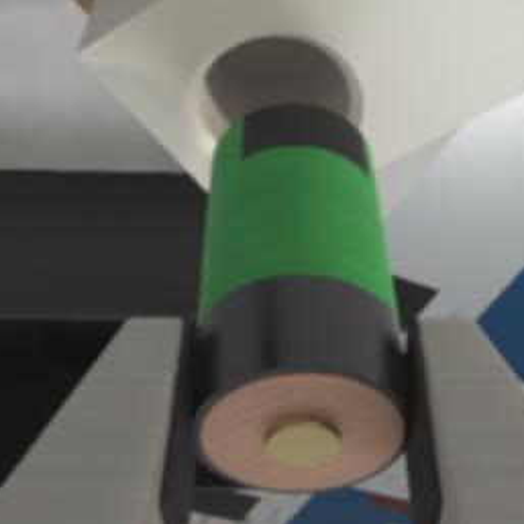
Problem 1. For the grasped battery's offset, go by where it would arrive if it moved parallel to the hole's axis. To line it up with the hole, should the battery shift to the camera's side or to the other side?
the camera's side
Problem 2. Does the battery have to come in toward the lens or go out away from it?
in
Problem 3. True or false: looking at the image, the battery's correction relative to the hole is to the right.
False
